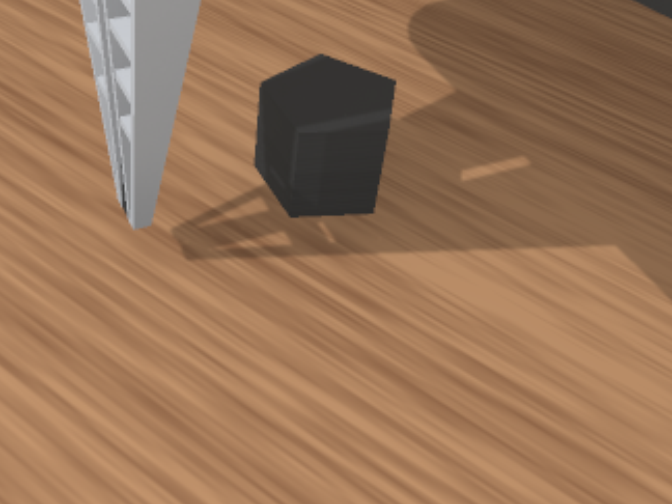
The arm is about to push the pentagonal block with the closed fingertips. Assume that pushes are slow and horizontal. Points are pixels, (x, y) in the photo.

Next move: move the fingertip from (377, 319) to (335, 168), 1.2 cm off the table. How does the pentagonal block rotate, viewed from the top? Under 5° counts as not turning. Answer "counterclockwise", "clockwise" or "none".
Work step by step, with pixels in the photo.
In the photo, it goes mostly up.
The center of mass is at (327, 137).
The push's line passes through the center of mass.
Pushing up, through the center of mass, slides it with almost no turn.
Answer: none
